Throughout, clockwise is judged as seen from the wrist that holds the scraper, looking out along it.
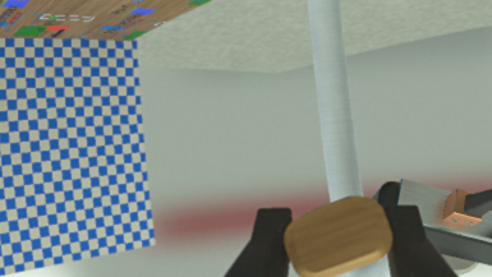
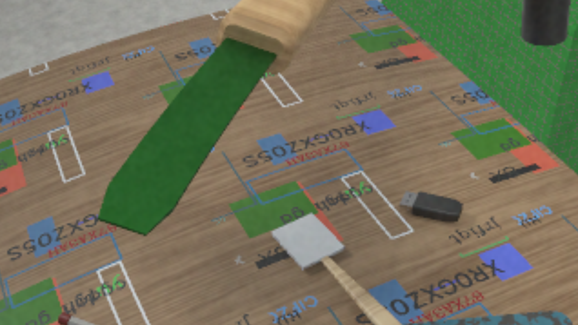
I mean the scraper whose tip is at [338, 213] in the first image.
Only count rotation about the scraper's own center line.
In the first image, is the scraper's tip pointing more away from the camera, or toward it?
Away
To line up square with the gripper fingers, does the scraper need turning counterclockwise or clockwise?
Clockwise
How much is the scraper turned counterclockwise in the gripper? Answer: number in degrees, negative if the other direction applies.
19
